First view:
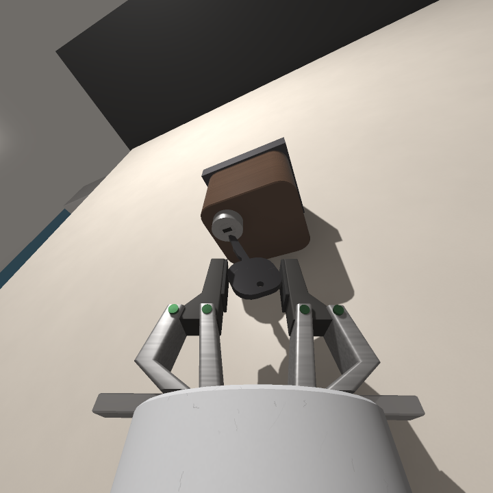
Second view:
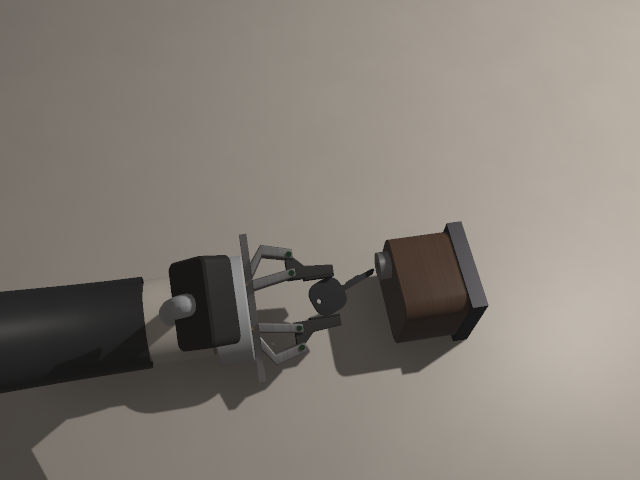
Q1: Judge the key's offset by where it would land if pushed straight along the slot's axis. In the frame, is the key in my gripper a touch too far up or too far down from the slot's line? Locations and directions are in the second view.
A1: down
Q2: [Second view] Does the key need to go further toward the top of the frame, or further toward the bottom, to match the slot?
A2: Further toward the top
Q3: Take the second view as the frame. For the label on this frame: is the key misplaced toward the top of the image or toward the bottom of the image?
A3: Bottom
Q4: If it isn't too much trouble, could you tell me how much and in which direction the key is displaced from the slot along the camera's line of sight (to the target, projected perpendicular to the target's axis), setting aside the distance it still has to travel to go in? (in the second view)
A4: 3 mm away from the camera
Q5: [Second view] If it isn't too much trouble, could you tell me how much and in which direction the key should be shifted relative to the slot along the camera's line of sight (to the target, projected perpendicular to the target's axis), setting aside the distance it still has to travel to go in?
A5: 3 mm toward the camera
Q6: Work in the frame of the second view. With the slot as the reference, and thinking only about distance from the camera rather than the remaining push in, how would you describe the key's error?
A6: Further from the camera than the target
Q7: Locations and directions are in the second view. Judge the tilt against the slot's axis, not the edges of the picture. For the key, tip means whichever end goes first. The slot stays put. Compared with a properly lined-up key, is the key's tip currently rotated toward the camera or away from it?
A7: The tip is rotated 11° away from the camera.
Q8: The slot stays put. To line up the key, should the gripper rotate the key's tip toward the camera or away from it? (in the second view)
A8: Rotate the tip 11° toward the camera.
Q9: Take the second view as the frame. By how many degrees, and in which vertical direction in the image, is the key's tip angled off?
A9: 21° up
